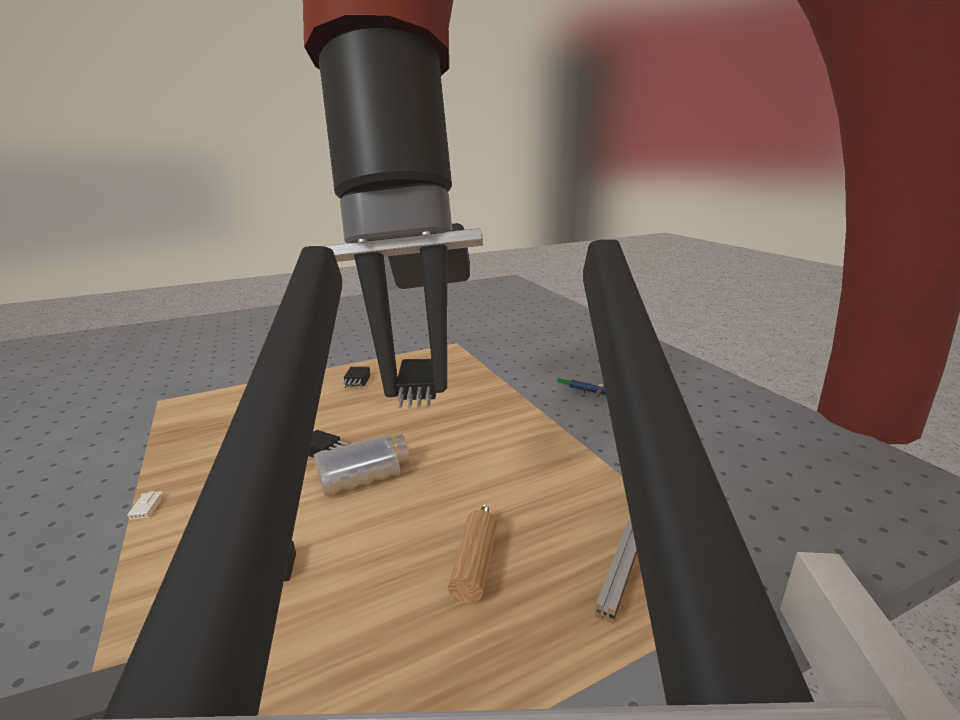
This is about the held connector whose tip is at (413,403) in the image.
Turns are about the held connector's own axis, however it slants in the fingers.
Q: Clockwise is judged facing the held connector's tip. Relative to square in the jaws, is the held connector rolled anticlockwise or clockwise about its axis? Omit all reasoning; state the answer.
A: clockwise
